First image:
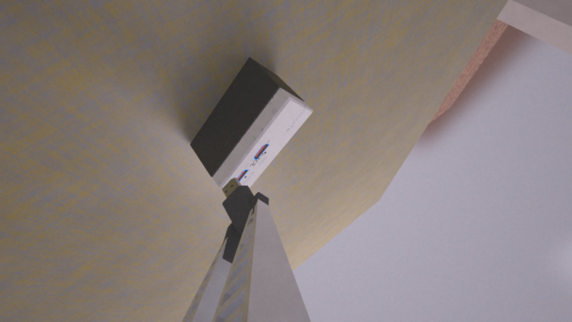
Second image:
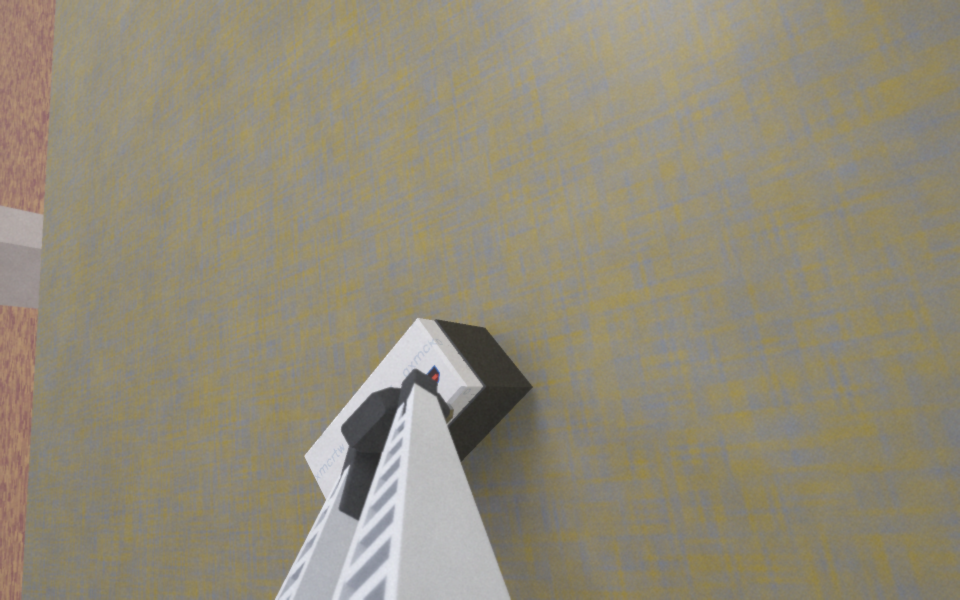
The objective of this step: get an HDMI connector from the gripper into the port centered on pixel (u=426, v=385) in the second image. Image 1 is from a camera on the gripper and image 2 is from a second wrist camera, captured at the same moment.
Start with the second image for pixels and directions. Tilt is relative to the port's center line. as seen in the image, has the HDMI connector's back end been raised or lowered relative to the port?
it's been raised.
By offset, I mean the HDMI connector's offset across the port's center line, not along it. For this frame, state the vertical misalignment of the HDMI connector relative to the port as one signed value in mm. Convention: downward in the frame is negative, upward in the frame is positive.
-13 mm
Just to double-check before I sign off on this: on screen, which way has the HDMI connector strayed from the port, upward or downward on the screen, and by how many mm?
Downward, 13 mm
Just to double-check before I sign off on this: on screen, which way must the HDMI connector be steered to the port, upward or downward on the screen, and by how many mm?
Upward, 13 mm
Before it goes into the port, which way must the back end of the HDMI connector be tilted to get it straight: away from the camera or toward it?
The back end must be tilted 4° away from the camera.
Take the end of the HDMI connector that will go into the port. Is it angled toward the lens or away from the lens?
Away from the lens
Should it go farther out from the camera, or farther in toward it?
Farther out from the camera, 12 mm.
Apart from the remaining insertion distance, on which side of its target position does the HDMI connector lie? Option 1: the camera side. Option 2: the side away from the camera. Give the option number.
1
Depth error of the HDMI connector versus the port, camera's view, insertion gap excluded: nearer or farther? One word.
nearer
